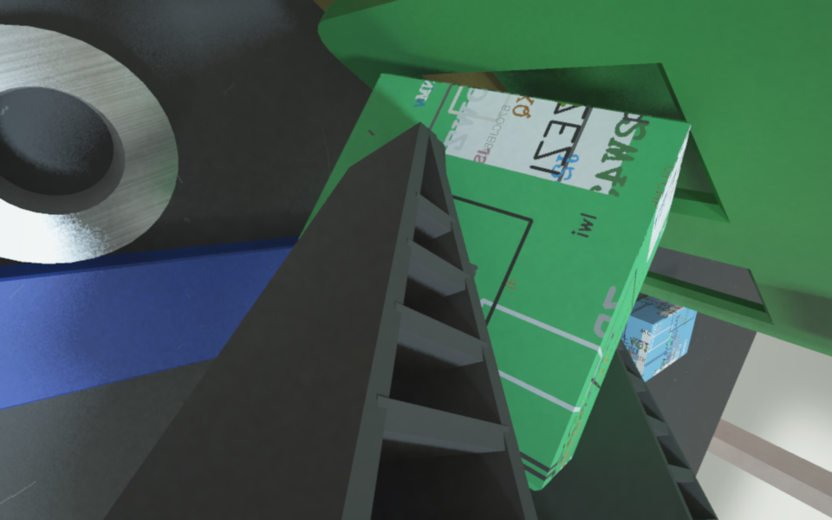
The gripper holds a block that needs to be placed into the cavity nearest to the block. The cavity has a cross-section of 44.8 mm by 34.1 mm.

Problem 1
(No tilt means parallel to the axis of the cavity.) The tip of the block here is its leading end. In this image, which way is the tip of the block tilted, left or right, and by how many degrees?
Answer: Left, 3 degrees
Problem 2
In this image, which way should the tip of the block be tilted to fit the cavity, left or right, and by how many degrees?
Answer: Right, 3 degrees
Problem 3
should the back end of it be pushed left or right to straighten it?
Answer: left
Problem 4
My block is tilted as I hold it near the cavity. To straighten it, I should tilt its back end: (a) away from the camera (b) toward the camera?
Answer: a
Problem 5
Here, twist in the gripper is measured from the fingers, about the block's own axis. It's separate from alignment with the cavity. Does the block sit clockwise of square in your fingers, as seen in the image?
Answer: Yes
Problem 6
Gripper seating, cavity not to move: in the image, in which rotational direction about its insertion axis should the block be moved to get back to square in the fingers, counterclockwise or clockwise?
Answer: Counterclockwise
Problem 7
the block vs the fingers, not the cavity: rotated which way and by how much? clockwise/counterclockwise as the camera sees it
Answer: clockwise, 19°
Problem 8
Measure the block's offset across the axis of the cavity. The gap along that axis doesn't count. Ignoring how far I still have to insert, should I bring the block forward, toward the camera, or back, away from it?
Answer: I should bring it back.
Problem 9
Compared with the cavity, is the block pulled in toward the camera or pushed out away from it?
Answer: Pulled in
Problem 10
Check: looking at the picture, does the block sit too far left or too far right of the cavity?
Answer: Too far left
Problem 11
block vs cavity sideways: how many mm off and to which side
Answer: 2 mm, left
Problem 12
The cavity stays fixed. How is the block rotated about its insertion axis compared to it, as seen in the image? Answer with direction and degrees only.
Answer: clockwise 19 degrees
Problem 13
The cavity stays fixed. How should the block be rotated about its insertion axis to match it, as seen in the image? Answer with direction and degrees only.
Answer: counterclockwise 19 degrees
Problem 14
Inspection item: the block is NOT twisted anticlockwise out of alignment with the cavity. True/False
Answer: True
